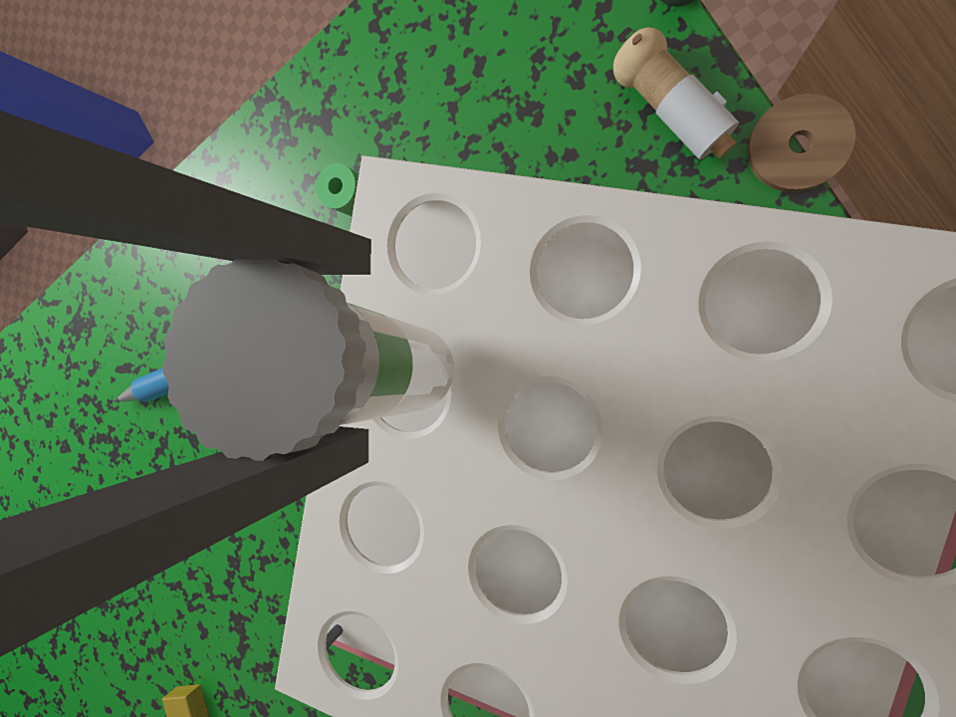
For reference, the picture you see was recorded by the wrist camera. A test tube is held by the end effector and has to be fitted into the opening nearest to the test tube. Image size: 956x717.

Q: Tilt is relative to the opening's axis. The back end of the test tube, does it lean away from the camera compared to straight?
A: No
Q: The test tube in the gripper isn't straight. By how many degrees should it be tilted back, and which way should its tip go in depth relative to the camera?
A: 5.9°, tip toward the camera
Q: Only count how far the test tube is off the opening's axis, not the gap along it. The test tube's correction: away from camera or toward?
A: Away from the camera.
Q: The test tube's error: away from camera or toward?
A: Toward the camera.
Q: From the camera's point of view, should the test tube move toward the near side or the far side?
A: Toward the far side.
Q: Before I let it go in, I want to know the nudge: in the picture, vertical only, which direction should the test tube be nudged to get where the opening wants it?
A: Down
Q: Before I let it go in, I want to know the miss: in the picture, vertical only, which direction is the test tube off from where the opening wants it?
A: Up
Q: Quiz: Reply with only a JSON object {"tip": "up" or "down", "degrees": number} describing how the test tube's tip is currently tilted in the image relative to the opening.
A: {"tip": "down", "degrees": 4.8}
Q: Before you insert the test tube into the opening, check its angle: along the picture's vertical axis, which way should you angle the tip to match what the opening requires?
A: Up
